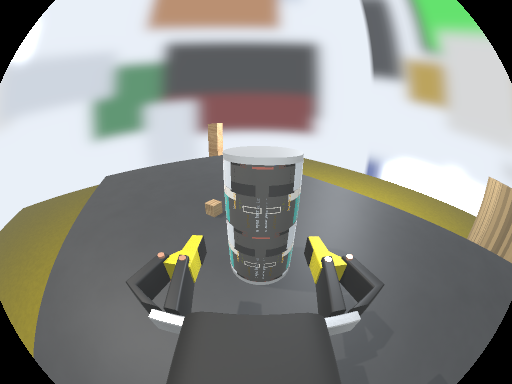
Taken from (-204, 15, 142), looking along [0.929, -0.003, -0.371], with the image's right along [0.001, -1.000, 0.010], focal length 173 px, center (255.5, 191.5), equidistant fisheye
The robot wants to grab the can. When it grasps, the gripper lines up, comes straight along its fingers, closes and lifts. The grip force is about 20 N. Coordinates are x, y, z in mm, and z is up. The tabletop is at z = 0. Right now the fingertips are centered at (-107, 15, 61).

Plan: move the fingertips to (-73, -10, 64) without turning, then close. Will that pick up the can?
No

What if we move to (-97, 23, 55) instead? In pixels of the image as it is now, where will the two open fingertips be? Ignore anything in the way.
(199, 242) and (291, 244)

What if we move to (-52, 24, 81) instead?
(207, 191) and (284, 192)
